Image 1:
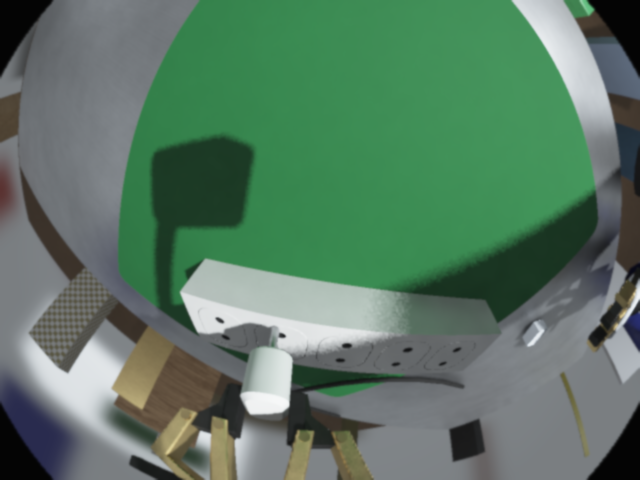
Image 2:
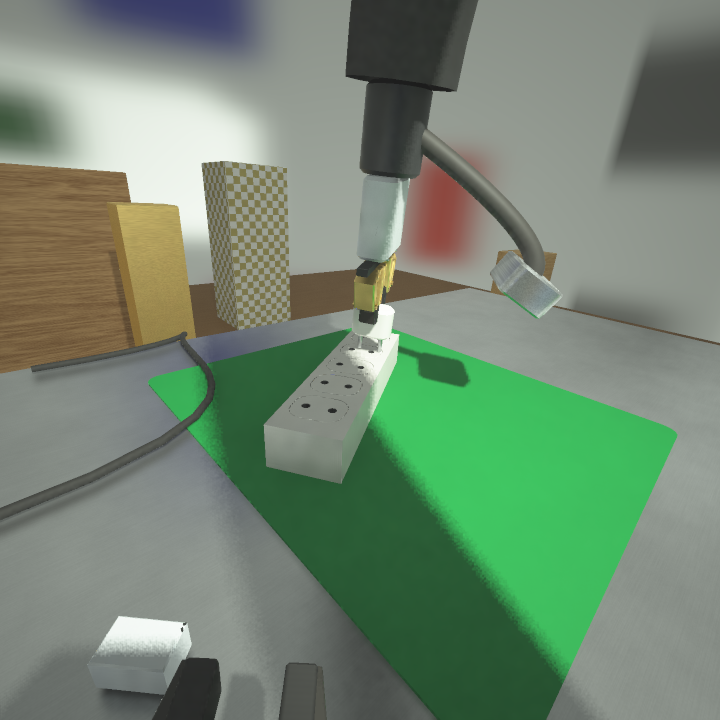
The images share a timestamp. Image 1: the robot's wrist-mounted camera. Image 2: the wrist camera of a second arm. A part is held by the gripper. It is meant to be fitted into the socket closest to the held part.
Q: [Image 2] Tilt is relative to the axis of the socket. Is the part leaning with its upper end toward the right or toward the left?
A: Its upper end is leaning toward the right.
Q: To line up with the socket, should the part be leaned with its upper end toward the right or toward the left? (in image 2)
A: Its upper end should be leaned toward the left.
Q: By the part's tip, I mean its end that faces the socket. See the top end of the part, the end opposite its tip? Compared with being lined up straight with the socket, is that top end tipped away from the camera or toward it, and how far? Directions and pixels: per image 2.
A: Toward the camera, 7 degrees.
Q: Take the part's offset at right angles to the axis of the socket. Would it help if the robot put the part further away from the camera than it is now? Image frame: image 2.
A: No
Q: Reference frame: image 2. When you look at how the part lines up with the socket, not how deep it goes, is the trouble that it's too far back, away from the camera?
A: Yes
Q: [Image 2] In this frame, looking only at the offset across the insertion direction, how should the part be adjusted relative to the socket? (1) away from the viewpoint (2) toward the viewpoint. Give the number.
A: 2
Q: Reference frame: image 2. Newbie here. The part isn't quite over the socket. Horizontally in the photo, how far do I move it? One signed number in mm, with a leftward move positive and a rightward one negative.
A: +7.2 mm
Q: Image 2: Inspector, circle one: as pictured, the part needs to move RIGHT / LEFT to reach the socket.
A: Left
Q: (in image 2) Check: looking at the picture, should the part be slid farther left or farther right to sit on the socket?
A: Farther left
